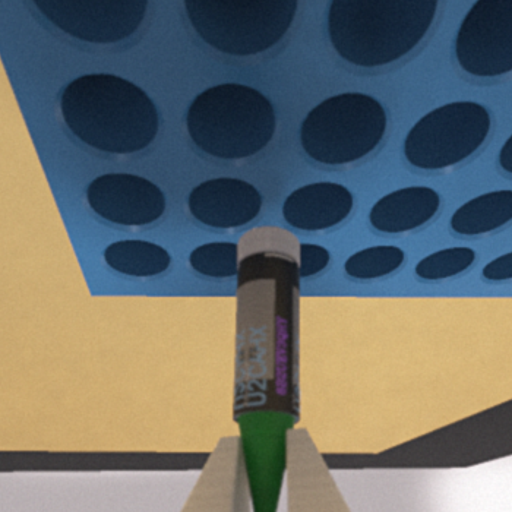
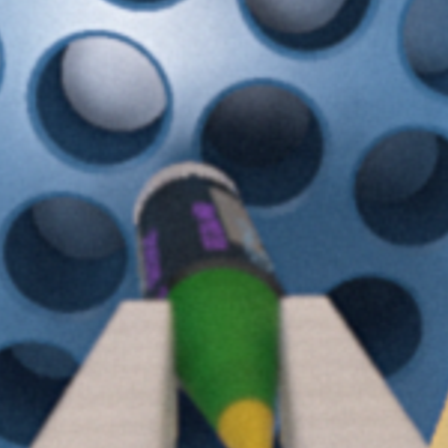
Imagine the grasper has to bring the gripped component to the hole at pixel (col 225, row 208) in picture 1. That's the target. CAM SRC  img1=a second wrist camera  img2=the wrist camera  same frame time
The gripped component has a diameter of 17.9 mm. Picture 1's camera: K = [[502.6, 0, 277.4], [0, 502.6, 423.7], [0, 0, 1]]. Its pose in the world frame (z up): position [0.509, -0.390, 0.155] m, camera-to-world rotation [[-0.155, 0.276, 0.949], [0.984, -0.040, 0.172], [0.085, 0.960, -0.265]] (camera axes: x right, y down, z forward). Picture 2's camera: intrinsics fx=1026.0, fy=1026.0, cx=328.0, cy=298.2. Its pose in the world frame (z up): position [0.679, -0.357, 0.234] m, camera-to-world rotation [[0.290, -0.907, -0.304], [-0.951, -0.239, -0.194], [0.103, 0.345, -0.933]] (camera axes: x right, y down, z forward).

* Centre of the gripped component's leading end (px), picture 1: x=268, y=243
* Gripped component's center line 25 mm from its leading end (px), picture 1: x=267, y=322
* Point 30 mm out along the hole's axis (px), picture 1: x=231, y=292
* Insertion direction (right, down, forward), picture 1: [-0.09, -0.96, 0.27]
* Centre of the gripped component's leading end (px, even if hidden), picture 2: x=188, y=214
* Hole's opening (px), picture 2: x=262, y=149
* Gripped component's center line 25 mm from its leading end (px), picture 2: x=201, y=259
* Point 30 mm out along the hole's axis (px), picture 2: x=270, y=189
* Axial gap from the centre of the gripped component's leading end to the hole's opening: 20 mm
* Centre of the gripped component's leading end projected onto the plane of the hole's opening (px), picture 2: x=191, y=185
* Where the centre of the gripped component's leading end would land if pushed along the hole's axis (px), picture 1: x=263, y=186
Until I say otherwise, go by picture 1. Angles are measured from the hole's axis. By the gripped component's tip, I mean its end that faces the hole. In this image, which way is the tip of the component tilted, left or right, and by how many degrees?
Right, 5 degrees
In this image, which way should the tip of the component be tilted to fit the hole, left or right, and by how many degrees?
Left, 5 degrees
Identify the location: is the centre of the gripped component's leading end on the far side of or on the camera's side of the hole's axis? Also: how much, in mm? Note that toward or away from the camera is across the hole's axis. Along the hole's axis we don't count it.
8 mm to the camera's side
